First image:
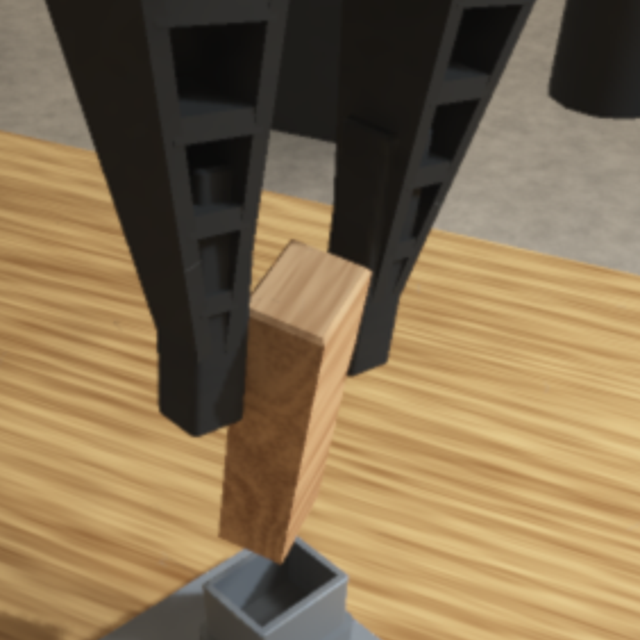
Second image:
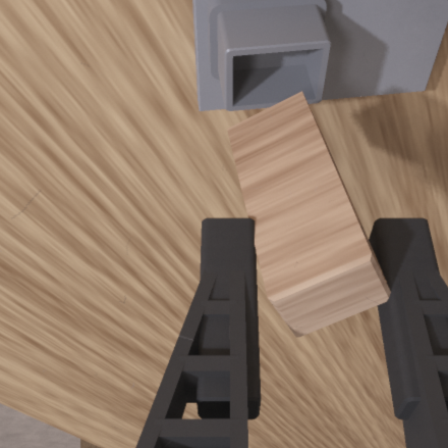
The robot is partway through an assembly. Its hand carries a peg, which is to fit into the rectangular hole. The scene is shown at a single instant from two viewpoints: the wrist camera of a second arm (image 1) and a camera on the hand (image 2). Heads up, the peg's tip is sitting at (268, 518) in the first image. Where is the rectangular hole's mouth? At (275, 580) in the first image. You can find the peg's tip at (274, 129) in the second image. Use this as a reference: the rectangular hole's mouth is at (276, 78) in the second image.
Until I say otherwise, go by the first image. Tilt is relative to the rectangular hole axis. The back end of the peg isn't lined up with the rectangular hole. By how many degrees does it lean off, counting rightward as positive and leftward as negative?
+7°
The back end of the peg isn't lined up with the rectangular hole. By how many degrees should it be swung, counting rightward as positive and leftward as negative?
-7°
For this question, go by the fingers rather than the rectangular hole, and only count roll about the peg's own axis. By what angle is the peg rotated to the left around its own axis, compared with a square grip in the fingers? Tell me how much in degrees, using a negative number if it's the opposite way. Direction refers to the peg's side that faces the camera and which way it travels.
-26
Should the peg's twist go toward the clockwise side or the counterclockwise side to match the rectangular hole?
clockwise
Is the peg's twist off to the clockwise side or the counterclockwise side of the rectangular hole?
counterclockwise
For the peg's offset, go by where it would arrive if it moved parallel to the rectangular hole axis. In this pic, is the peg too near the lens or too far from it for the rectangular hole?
Too far
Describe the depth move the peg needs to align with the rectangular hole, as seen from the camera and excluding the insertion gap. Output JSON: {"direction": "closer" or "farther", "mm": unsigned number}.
{"direction": "closer", "mm": 4.9}
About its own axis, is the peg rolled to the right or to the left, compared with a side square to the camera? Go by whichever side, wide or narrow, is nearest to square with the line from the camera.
Left
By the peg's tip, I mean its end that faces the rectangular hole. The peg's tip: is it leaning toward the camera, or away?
away
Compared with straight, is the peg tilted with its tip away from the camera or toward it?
It's tilted with its tip away from the camera.
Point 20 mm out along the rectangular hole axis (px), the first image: (273, 509)
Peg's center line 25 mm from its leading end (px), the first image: (283, 431)
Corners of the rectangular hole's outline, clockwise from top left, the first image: (212, 585), (288, 536), (338, 575), (261, 627)
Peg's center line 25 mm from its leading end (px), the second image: (297, 194)
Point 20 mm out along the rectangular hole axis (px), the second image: (291, 136)
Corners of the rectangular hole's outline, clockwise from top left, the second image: (232, 56), (323, 48), (315, 99), (232, 106)
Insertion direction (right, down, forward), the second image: [-0.13, -0.81, 0.58]
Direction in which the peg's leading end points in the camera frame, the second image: [-0.13, -0.67, 0.73]
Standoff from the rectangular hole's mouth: 13.1 mm
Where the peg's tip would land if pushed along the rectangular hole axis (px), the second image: (266, 92)
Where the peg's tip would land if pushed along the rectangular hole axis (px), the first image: (270, 563)
